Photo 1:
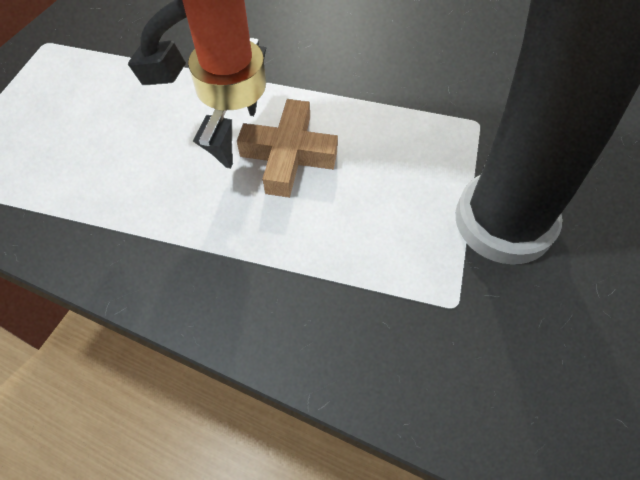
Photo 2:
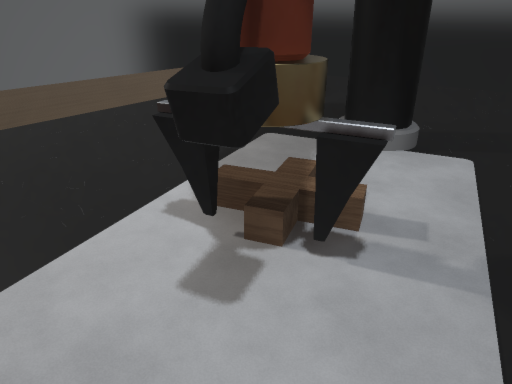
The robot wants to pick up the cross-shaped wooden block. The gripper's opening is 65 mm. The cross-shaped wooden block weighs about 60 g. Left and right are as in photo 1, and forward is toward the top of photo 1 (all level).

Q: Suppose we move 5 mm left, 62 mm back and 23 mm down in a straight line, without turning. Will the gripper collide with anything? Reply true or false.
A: true
